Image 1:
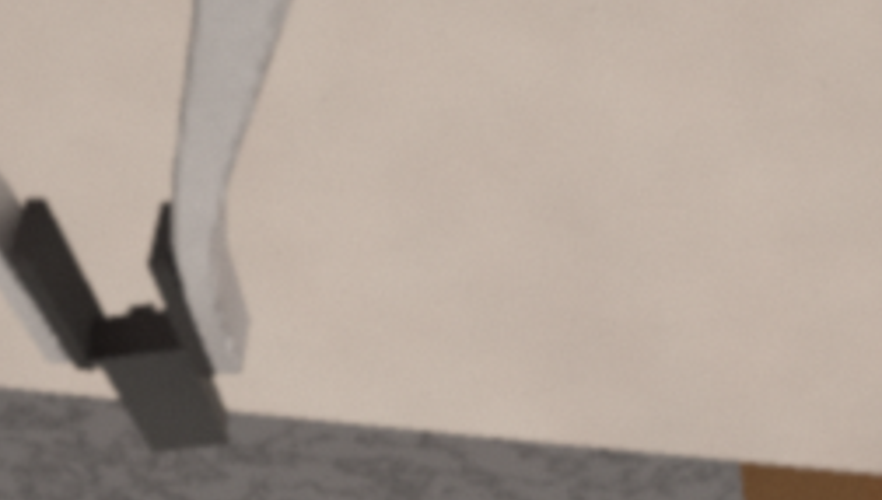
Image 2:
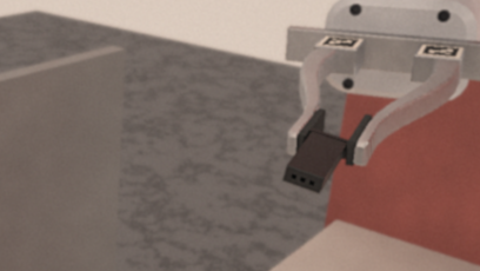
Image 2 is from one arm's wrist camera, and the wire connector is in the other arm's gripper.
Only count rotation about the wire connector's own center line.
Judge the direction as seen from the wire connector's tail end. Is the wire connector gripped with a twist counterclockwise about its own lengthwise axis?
Yes

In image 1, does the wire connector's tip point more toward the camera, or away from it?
Away

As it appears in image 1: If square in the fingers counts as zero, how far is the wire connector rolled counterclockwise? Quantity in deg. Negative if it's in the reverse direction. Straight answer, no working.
11

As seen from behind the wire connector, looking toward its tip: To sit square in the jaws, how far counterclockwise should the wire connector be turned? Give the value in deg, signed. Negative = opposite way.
-11

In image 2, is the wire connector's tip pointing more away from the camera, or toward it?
Toward
